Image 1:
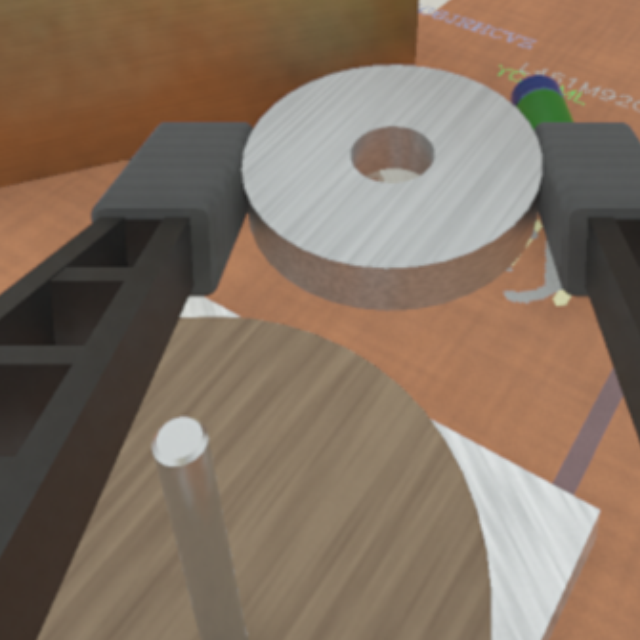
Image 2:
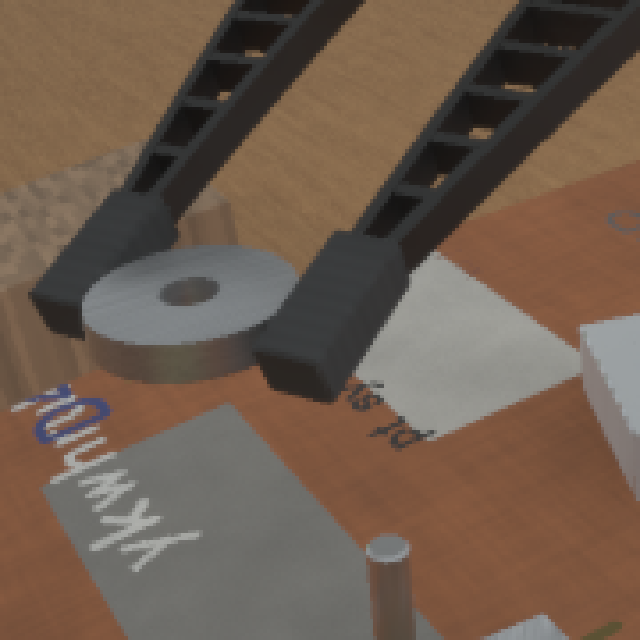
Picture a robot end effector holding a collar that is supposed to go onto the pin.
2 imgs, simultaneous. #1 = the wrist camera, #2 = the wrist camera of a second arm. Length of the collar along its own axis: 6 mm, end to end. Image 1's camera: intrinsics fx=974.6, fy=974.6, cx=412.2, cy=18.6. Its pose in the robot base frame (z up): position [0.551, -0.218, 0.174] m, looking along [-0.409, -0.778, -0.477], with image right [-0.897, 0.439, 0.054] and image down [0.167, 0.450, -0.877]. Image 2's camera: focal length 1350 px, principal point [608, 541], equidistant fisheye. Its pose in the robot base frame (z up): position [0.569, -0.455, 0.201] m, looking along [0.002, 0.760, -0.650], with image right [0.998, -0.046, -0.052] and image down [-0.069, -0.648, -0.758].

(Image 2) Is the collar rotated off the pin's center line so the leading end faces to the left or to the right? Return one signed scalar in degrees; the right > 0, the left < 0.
0

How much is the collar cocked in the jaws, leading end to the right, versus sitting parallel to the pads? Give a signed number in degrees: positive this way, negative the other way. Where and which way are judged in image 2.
0

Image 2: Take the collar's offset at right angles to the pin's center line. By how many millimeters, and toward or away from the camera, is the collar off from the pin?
11.2 mm away from the camera.

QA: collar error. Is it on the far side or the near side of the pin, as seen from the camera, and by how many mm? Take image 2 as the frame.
Far side, 11.2 mm

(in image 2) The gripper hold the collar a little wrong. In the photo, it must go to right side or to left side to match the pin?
Right side

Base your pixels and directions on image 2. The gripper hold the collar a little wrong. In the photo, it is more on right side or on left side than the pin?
Left side
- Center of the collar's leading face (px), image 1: [393, 196]
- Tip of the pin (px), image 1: [179, 437]
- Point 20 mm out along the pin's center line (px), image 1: [155, 330]
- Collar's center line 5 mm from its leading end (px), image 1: [392, 162]
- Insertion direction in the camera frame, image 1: [0.00, 0.83, 0.55]
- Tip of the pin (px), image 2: [387, 545]
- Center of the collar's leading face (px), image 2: [194, 330]
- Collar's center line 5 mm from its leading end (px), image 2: [190, 299]
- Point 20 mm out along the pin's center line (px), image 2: [378, 433]
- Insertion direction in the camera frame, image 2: [-0.03, 0.80, 0.60]
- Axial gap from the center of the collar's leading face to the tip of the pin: 34.0 mm
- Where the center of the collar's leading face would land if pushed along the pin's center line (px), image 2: [223, 523]
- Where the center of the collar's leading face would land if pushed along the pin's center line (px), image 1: [396, 392]
